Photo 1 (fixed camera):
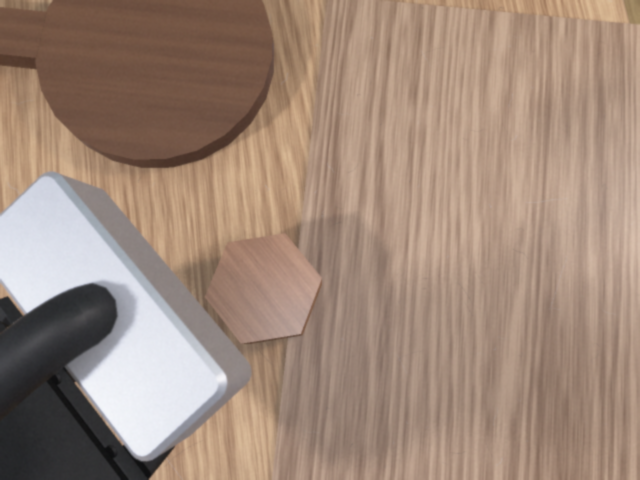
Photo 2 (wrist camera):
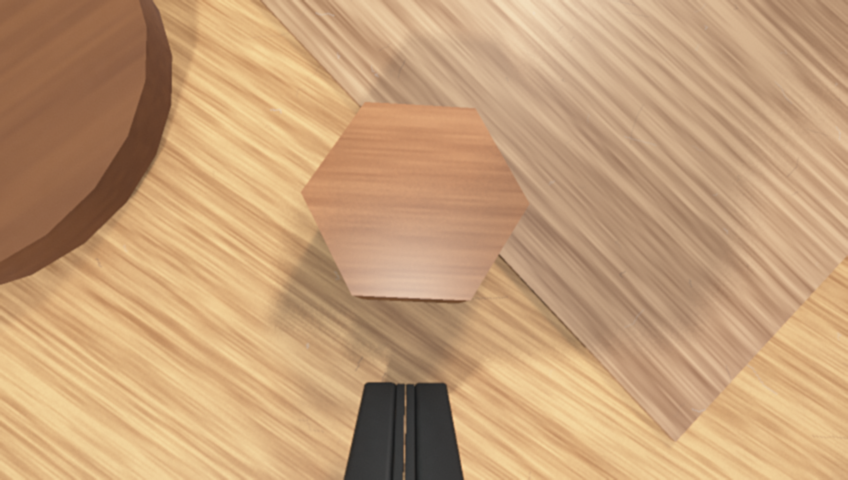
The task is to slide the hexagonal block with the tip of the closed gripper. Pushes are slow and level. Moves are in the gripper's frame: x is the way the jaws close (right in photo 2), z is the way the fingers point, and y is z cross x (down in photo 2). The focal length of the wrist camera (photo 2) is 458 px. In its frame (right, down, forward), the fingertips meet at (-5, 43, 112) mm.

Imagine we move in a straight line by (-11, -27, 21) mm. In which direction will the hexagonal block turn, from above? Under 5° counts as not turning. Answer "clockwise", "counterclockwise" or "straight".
clockwise
